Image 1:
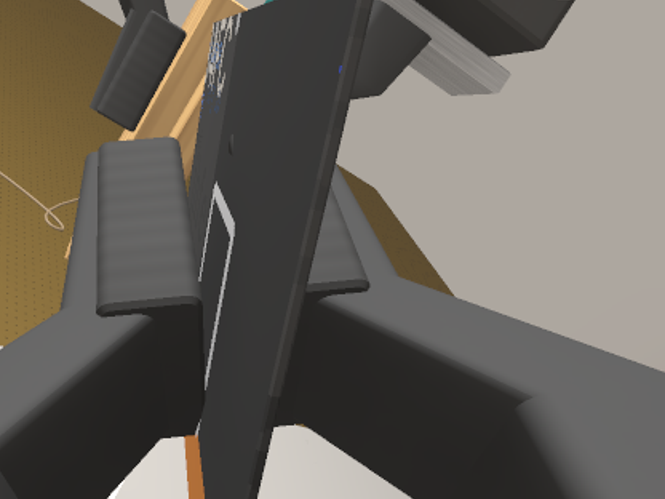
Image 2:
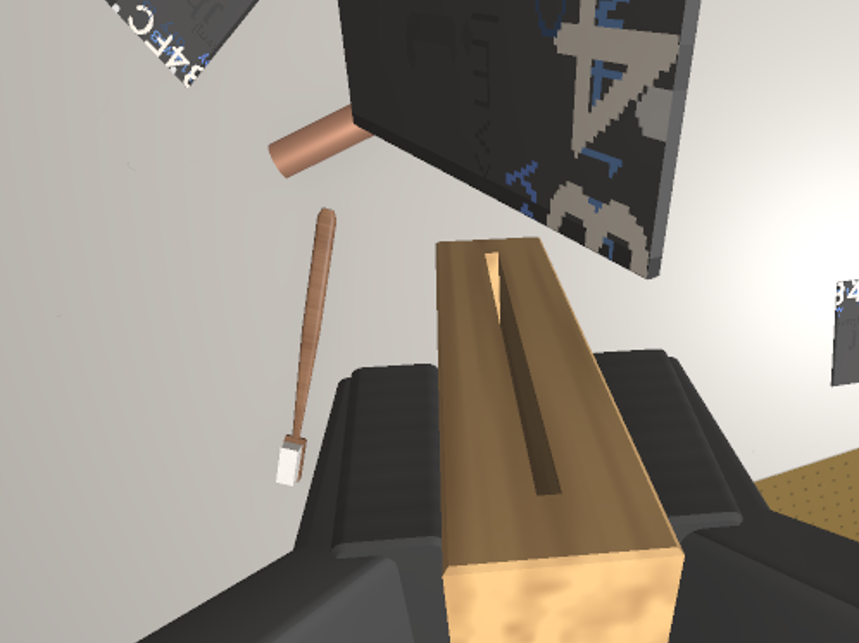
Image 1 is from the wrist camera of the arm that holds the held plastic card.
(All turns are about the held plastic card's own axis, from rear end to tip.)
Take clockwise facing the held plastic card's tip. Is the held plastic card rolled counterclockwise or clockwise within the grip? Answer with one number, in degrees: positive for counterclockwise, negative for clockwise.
12.8

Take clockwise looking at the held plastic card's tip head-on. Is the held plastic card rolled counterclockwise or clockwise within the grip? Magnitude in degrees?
12.8° counterclockwise

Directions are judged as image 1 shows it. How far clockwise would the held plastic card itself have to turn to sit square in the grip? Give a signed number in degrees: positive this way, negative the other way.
-12.8

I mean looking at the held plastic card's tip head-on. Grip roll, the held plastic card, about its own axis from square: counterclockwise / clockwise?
Counterclockwise
